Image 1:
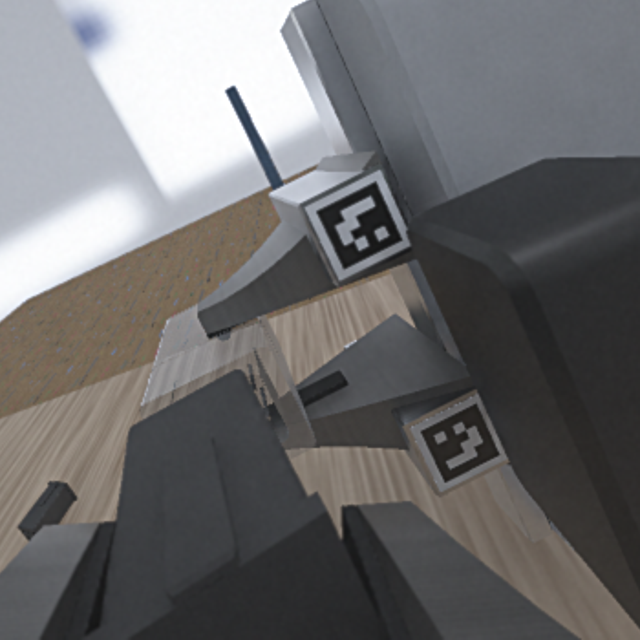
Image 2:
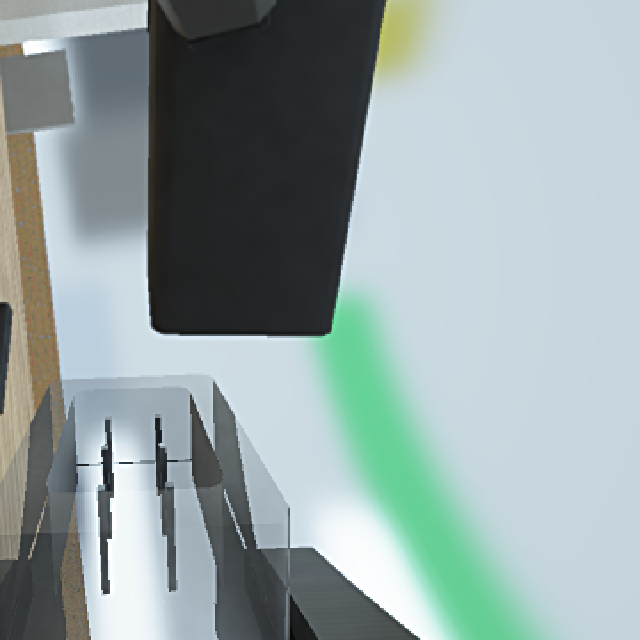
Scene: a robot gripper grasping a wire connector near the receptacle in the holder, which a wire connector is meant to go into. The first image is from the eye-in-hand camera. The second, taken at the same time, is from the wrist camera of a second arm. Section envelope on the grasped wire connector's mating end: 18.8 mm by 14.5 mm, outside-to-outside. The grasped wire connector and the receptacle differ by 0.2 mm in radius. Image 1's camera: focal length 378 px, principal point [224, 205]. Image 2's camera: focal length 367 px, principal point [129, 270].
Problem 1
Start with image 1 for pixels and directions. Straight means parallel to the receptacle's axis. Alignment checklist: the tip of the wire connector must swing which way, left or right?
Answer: right

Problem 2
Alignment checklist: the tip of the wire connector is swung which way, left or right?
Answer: left

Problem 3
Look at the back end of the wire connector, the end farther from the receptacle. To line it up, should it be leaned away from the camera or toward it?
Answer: Away

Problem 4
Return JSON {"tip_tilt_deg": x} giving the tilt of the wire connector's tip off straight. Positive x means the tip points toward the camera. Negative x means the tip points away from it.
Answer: {"tip_tilt_deg": -6}

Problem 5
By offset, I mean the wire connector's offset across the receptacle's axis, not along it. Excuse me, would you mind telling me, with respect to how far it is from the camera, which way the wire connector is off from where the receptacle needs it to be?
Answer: Too near the camera

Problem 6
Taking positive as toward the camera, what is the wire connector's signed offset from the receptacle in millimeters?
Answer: +8.4 mm

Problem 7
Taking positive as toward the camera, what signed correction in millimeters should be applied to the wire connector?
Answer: -8.4 mm

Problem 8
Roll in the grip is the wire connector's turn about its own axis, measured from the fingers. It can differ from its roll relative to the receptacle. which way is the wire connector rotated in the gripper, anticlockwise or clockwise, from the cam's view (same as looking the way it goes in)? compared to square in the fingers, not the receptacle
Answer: anticlockwise

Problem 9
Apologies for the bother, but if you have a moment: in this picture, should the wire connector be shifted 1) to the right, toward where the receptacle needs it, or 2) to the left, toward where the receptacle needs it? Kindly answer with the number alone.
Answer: 1

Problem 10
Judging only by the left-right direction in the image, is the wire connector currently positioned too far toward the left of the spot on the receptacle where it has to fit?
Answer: Yes

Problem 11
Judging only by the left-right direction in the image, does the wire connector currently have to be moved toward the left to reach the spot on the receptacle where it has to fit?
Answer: No

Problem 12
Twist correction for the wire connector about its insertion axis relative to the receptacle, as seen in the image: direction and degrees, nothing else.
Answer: counterclockwise 2°

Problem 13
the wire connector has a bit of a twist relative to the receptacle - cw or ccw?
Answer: cw

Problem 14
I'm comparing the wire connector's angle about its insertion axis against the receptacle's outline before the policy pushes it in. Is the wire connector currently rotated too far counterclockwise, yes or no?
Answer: No.
